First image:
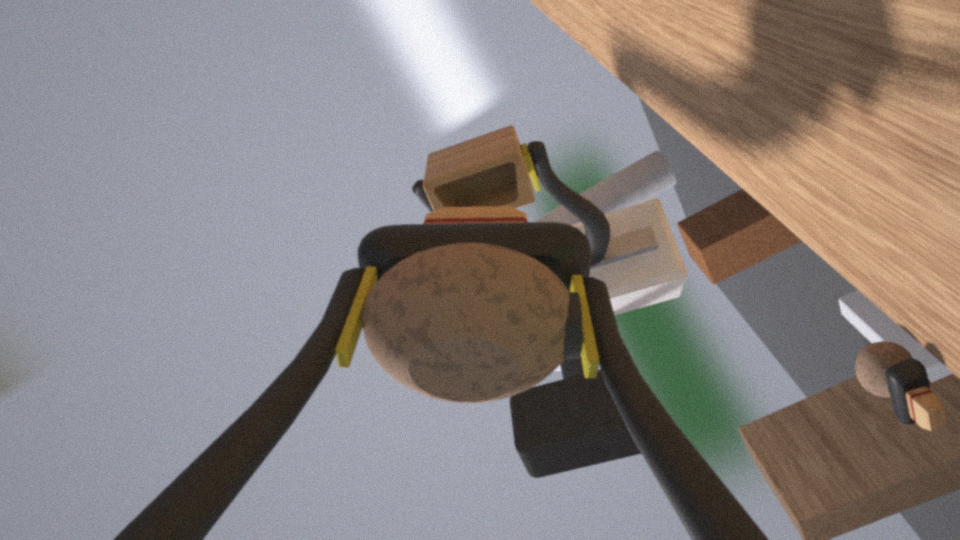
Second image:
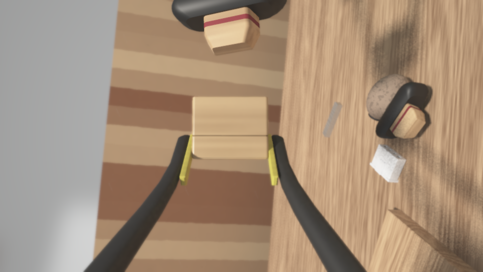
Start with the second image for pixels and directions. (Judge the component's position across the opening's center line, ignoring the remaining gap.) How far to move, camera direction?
2.8 mm toward the camera.
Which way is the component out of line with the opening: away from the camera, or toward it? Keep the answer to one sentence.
It is out of line away from the camera.
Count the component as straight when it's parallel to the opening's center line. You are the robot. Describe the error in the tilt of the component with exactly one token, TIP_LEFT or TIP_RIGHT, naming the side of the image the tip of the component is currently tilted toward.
TIP_RIGHT
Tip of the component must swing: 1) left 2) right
1
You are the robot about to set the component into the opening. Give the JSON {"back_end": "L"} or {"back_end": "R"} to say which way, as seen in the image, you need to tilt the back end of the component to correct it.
{"back_end": "R"}
